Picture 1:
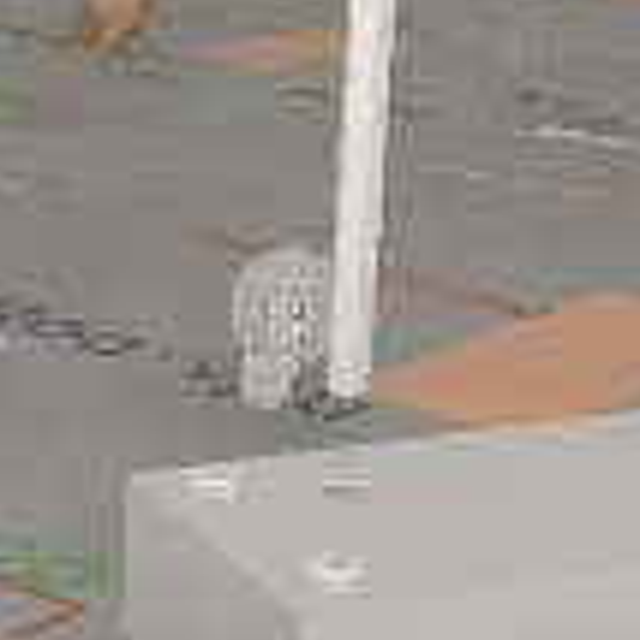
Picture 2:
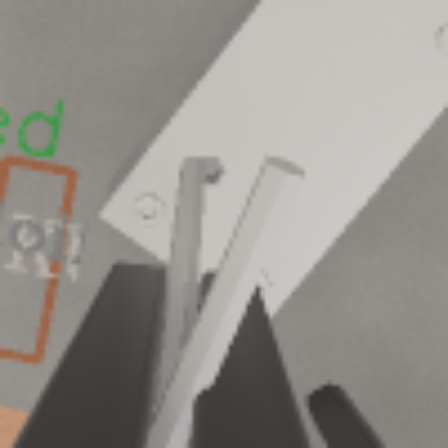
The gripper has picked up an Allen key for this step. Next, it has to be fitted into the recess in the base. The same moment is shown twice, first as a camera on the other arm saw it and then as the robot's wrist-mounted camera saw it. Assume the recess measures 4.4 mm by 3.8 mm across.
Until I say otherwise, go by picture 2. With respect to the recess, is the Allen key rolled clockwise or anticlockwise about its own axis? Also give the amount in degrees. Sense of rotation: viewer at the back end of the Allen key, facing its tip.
Unclear from this view: somewhere between 16° clockwise and 29° anticlockwise. I'd look again from closer, or from another side.
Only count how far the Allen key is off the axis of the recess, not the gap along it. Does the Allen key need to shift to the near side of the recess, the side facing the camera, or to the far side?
far
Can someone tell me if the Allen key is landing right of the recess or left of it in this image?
It's landing left of it.
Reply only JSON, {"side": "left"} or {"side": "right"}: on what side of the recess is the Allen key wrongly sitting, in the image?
{"side": "left"}
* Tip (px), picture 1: (345, 392)
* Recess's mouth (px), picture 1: (347, 488)
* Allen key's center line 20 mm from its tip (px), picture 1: (361, 155)
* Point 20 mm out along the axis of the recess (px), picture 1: (363, 254)
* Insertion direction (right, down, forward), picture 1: [0.00, 0.95, 0.32]
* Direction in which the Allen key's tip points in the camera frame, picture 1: [0.00, 0.95, 0.32]
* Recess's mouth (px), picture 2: (208, 171)
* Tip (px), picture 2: (193, 166)
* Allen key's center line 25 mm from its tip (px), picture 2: (187, 228)
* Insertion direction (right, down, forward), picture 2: [0.07, -0.25, 0.97]
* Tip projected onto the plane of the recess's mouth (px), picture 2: (194, 151)
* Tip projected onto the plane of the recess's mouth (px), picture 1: (340, 473)
